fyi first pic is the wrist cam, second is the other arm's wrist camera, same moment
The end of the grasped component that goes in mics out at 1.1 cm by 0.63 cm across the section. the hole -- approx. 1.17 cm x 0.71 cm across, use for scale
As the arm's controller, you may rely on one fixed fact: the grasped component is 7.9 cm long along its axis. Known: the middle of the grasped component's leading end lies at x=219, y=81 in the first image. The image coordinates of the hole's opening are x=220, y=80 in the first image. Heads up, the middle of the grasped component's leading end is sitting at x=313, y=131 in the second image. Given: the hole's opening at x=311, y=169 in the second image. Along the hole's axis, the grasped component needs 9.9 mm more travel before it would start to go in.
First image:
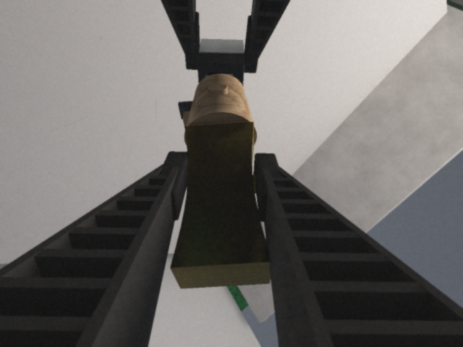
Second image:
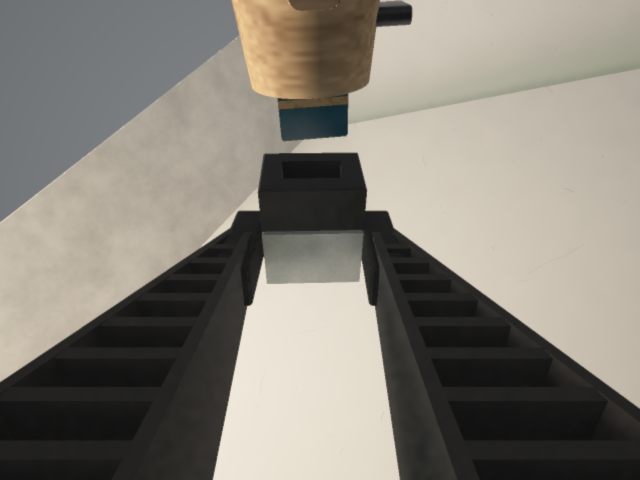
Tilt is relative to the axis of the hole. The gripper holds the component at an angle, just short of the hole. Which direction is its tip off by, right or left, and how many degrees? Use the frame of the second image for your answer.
Right, 2 degrees
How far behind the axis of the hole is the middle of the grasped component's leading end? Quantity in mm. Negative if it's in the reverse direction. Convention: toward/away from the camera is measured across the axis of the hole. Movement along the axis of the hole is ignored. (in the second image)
-5.2
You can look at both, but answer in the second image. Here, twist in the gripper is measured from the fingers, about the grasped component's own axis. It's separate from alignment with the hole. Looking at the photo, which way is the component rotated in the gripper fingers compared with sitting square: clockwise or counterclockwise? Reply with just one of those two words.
counterclockwise
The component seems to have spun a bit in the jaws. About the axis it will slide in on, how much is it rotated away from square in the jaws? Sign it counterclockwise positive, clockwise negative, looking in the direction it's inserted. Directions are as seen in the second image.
4°
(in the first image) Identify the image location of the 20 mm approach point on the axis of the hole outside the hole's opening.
x=219, y=107
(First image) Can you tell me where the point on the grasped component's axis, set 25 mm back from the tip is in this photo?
x=220, y=121
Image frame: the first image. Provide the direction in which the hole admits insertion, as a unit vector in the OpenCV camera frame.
[0.00, -0.74, 0.68]
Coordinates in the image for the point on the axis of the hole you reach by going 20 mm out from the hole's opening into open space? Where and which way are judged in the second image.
x=310, y=61
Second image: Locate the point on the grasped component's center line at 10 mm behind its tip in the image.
x=310, y=70
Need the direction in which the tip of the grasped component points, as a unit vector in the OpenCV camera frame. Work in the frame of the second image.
[0.04, 0.81, 0.59]
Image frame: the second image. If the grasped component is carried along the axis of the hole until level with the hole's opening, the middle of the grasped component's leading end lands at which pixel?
x=313, y=182
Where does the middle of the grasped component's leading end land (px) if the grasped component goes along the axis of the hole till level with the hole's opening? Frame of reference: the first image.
x=220, y=69
